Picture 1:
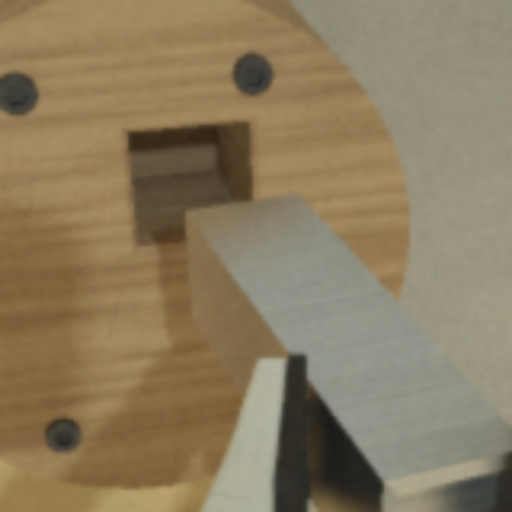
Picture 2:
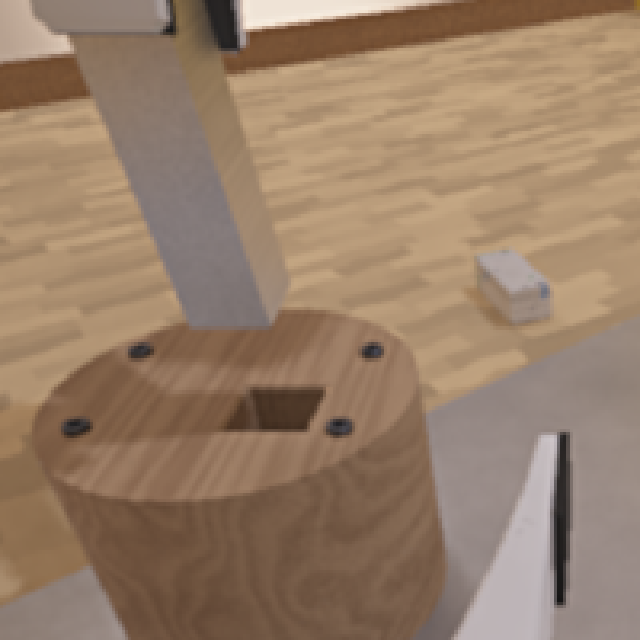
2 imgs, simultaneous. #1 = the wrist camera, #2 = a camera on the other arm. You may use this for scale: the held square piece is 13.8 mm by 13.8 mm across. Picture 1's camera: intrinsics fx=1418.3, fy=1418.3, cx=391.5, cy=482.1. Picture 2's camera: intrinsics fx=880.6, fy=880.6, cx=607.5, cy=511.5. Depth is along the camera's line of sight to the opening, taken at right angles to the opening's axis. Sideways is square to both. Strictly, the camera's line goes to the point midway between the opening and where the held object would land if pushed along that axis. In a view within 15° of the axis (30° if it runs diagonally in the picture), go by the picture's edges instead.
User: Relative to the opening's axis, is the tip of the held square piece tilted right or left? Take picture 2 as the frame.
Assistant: right
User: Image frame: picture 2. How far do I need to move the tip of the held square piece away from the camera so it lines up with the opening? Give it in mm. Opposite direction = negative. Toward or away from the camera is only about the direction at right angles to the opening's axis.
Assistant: 1.7
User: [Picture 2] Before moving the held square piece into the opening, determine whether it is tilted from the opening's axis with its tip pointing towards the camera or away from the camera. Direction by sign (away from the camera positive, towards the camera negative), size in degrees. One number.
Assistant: 6
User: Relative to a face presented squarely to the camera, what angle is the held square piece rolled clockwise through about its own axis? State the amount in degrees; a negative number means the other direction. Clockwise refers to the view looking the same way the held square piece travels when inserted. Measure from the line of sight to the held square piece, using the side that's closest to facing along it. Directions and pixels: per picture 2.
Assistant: 26
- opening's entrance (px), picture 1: (194,187)
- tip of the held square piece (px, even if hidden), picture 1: (242,253)
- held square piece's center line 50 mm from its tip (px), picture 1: (417,480)
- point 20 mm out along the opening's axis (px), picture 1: (224,251)
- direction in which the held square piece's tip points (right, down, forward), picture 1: [-0.40, -0.54, 0.74]
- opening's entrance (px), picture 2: (275,406)
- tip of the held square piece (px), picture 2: (244,310)
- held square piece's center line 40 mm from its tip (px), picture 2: (156,68)
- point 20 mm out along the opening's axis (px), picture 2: (249,310)
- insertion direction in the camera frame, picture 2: [0.00, 0.78, 0.63]
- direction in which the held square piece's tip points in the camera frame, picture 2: [0.02, 0.70, 0.71]
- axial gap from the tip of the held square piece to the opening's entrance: 21.0 mm
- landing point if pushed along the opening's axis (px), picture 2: (272,411)
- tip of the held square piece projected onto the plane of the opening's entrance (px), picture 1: (208,185)
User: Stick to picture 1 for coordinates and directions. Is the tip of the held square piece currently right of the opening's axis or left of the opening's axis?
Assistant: right
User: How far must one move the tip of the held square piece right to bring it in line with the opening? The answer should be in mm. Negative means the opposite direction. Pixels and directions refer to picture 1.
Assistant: -1.7
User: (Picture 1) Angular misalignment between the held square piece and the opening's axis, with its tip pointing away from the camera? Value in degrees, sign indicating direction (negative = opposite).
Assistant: -4
